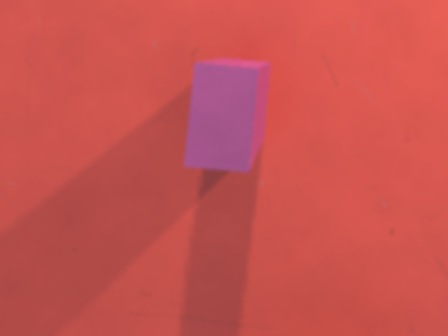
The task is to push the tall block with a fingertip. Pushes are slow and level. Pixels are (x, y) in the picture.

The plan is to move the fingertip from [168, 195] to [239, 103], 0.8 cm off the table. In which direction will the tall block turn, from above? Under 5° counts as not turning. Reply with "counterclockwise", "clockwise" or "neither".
neither
